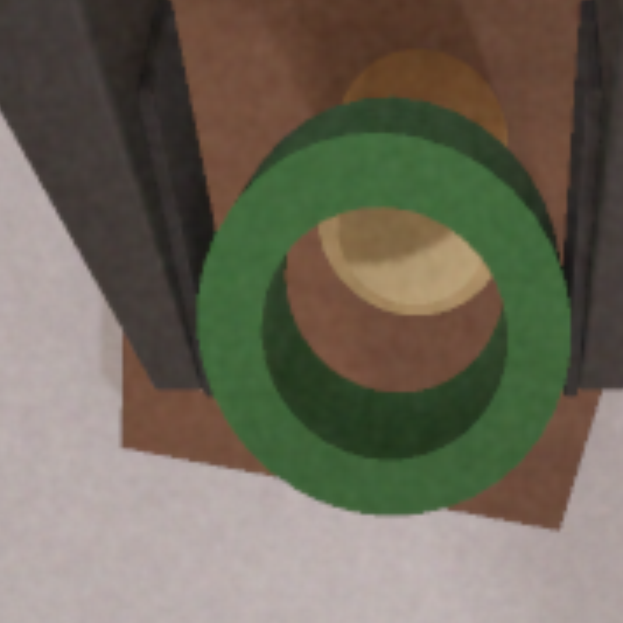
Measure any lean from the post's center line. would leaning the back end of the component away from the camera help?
yes
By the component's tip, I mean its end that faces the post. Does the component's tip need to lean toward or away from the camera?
It needs to lean toward the camera.
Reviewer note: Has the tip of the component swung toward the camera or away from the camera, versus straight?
The tip has swung 9.3° away from the camera.
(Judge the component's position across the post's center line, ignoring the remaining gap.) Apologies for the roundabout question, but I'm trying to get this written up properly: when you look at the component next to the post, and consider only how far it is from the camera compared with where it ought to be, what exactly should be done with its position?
Move it farther from the camera
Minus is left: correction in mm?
1 mm
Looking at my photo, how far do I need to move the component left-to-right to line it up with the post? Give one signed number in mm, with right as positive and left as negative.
+1 mm
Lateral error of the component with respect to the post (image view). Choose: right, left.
Left
